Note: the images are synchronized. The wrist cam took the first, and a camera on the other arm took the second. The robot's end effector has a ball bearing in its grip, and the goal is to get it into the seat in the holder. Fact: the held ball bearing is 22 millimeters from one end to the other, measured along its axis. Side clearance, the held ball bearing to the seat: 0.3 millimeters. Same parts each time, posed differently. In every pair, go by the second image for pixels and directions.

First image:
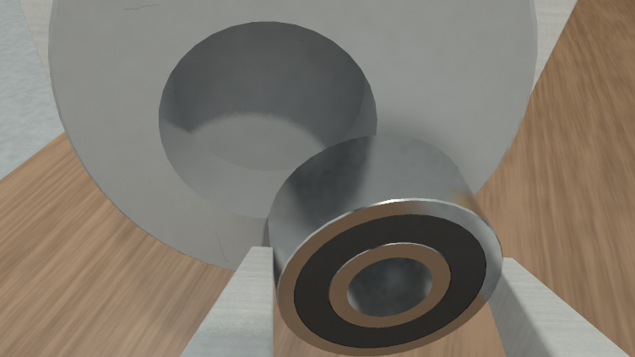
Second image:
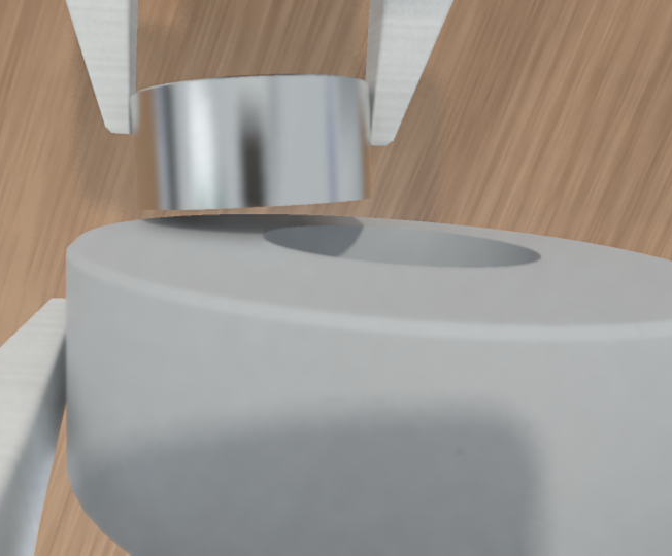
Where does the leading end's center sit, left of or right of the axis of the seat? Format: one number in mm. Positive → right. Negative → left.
-27.0

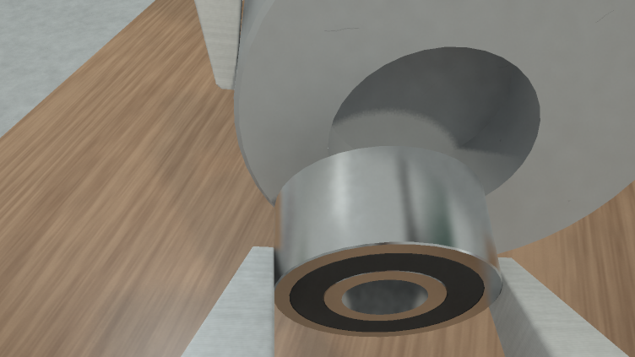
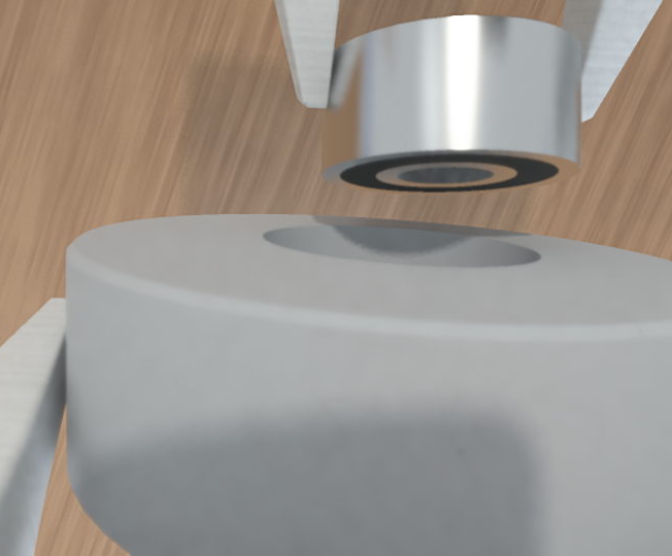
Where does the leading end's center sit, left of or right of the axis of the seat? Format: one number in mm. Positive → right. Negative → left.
7.4

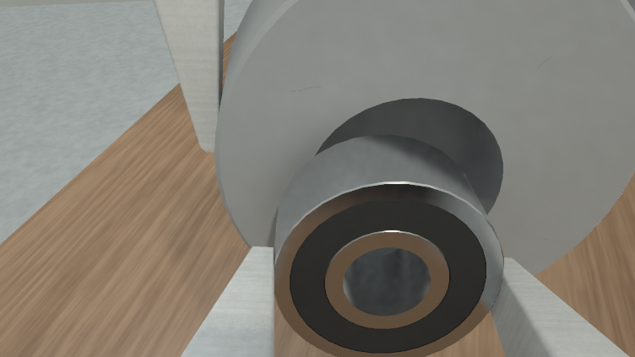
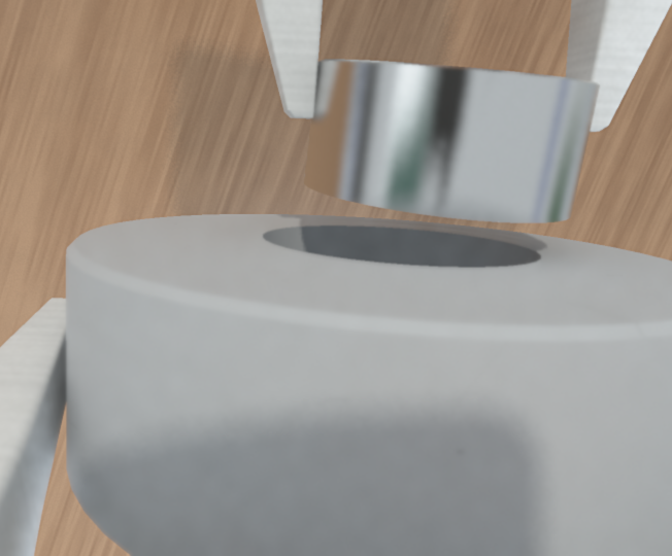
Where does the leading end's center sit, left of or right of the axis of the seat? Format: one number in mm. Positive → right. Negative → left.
5.4

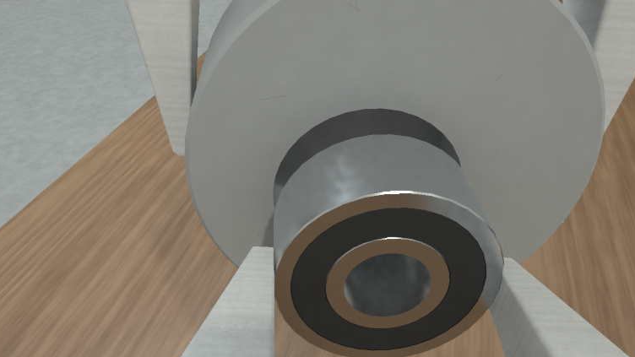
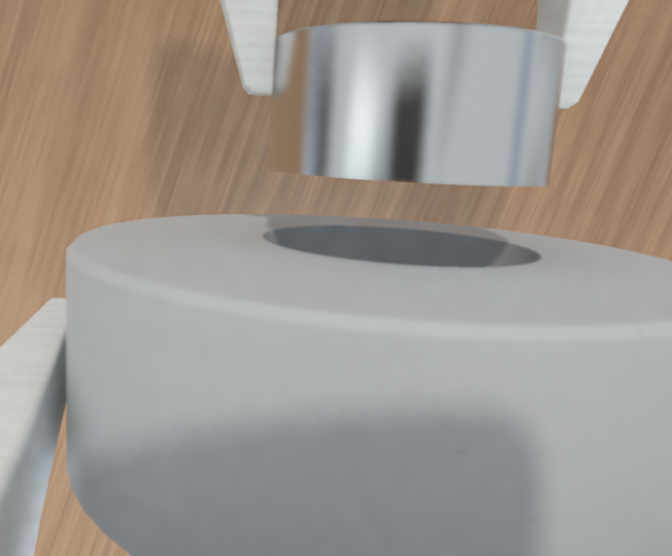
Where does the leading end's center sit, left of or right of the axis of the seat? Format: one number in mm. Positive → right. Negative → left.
0.0

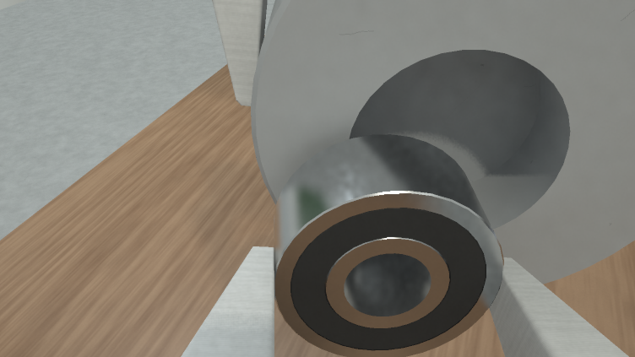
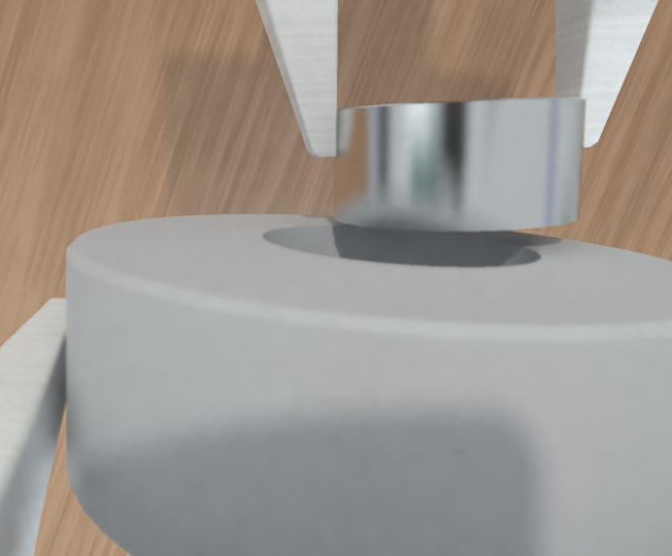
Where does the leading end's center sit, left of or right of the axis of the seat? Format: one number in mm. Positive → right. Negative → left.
9.4
